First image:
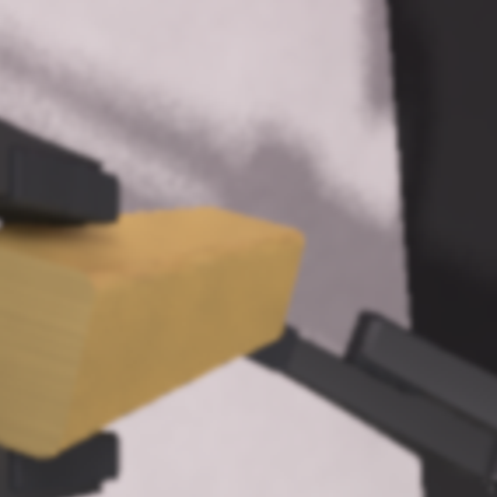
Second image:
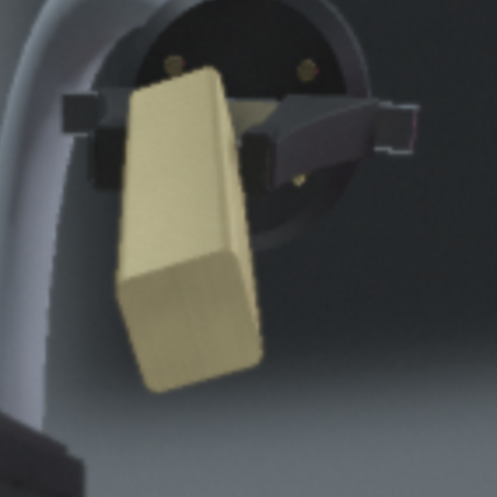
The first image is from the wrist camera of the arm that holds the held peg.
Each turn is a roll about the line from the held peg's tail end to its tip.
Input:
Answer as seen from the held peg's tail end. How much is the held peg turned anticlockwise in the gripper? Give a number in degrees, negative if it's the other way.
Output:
-17
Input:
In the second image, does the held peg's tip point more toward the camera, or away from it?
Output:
Toward
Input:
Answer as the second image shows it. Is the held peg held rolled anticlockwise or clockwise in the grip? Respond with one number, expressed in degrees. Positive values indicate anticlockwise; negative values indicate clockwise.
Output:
17
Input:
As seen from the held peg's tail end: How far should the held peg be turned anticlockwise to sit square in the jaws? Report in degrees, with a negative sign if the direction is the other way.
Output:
17
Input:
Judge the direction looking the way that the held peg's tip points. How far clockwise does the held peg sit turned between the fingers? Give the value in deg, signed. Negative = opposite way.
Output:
17
